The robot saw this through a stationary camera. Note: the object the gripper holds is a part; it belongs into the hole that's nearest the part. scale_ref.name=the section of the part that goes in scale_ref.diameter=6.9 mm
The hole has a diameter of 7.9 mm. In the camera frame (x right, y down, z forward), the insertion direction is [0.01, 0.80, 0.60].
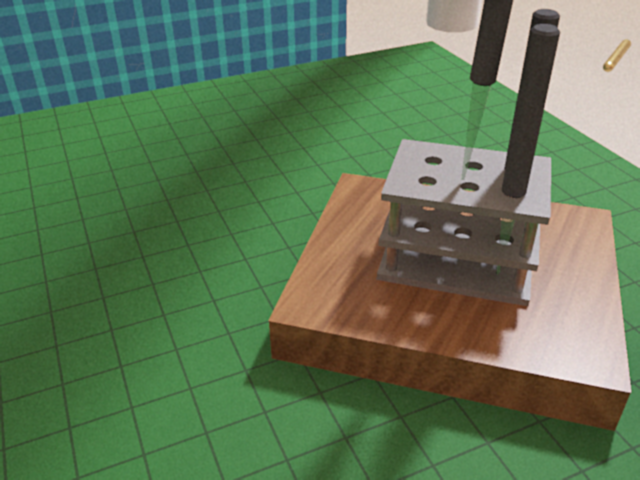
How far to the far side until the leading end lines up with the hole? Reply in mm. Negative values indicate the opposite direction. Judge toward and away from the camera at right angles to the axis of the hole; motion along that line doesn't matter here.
-2.4
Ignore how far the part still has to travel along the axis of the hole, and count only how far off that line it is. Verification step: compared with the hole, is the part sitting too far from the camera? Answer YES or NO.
YES
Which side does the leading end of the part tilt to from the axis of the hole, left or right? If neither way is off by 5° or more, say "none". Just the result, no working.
none
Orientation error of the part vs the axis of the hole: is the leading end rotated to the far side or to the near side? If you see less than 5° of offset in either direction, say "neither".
neither
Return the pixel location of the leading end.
(462, 179)
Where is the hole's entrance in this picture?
(469, 186)
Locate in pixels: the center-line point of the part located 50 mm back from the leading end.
(486, 61)
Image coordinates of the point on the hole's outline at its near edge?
(469, 191)
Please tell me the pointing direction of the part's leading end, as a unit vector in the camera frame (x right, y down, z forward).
[-0.04, 0.80, 0.59]
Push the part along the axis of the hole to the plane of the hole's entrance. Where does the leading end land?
(462, 182)
